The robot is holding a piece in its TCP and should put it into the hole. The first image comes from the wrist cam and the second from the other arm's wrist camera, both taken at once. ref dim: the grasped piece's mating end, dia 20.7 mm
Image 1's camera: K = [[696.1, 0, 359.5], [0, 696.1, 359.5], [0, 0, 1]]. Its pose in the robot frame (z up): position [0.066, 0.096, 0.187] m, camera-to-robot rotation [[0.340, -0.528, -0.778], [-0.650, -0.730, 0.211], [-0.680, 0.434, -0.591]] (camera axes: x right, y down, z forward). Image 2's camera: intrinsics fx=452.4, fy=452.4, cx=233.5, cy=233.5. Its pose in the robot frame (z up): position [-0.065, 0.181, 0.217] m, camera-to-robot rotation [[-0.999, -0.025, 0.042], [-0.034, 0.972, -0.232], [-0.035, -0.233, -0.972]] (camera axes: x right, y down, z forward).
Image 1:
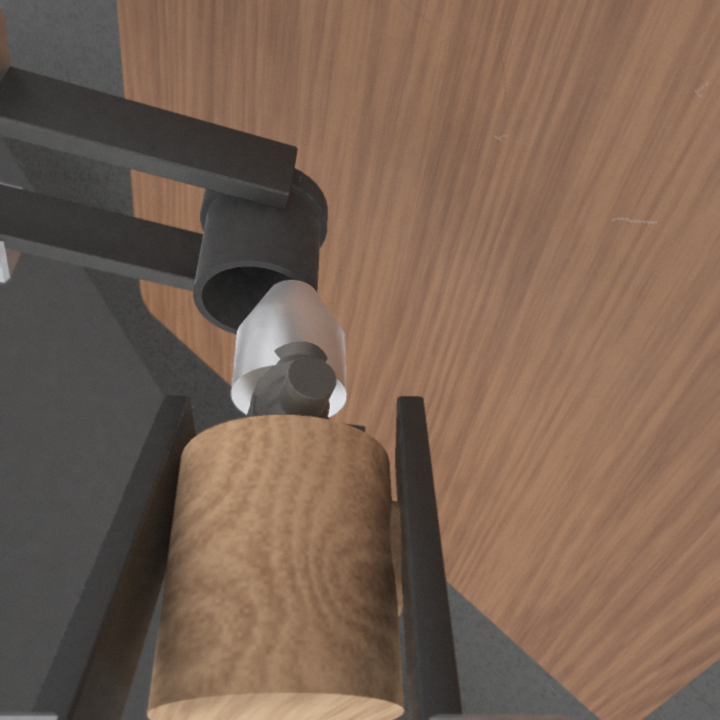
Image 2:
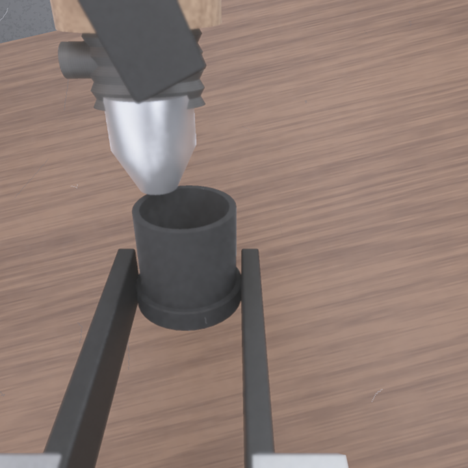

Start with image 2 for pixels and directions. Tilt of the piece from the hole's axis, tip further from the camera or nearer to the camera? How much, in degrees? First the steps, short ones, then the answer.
If it were straight, the piece would be seen about 66° from end-on
It's seen about 67° from end-on
Its rear end leans 67 - 66 = 1° further from the camera, so its tip points nearer to the camera
Answer: 1 degree nearer
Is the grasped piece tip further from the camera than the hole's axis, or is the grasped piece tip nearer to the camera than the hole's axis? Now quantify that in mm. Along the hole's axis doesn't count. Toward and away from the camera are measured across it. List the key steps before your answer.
Image 2: tip at (158, 187), hole at (184, 206)
Image 1: tip at (292, 295), hole at (255, 302)
Let g be the gap along the axis, d the offset away from image 2's camera, and s the offset to the right in image 2
s ≈ -6.1 mm
In image 2 it looks 5.4 mm out along the axis: 0.89 g + 0.45 d + 0.01 s = 5.4
In image 1 it looks 7.2 mm across the axis (right is positive): 1.0 d + 0.05 s = 7.2
Solving: g = 2.3 mm, d = 7.5 mm
Answer: 7.5 mm further
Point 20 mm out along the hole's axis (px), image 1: (246, 383)
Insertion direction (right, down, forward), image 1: [0.00, -0.83, 0.56]
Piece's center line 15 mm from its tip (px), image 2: (152, 129)
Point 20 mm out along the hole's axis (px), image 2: (179, 127)
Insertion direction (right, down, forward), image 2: [0.00, 0.86, 0.51]
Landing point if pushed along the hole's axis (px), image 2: (159, 195)
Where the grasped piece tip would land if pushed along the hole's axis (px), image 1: (293, 287)
